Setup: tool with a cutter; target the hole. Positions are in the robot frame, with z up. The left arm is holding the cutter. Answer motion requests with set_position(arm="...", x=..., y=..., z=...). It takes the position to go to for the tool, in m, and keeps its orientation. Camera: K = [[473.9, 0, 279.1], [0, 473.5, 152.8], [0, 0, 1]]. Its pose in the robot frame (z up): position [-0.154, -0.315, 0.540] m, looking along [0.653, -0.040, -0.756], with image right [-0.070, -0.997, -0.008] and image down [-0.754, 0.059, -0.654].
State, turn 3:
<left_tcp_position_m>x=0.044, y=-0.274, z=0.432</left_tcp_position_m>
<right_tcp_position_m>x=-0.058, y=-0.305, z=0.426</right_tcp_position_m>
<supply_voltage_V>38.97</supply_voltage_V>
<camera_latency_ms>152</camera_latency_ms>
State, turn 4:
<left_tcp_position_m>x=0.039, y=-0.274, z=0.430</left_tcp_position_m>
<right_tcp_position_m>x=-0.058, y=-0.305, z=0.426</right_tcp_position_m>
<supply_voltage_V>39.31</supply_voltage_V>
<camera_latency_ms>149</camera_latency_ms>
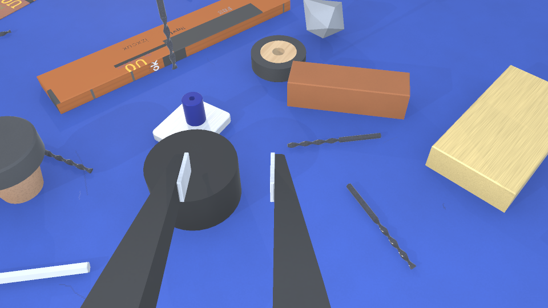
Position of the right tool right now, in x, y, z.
x=-0.058, y=-0.305, z=0.426

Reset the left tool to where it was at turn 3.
set_position(arm="left", x=0.044, y=-0.274, z=0.432)

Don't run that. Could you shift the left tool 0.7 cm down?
set_position(arm="left", x=0.039, y=-0.274, z=0.423)
